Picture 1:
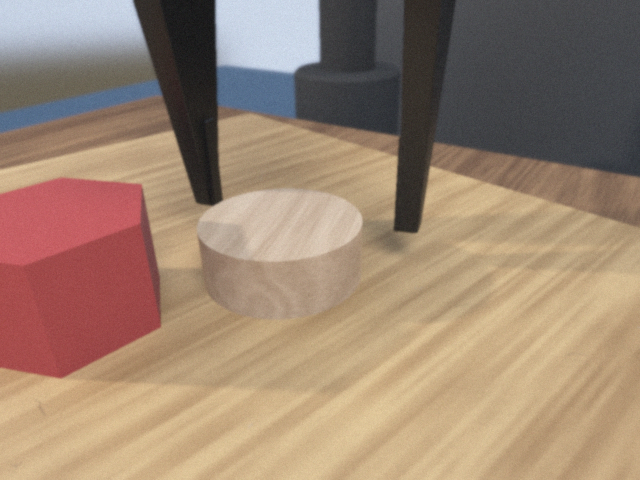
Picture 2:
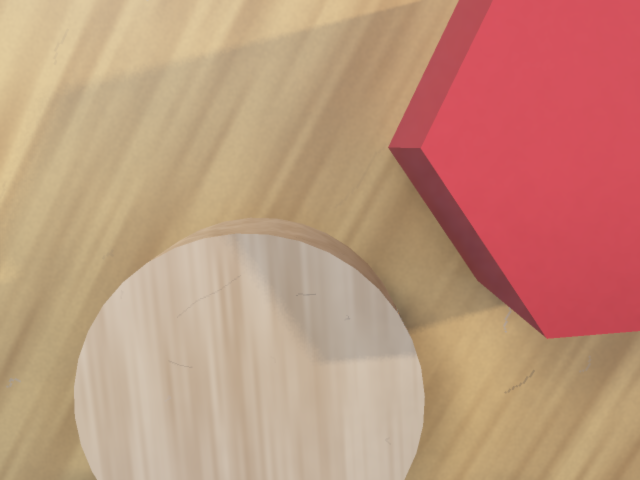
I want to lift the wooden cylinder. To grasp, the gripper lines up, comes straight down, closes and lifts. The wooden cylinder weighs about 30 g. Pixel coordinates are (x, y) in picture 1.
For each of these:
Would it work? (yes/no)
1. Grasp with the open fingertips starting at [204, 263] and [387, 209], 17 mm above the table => yes
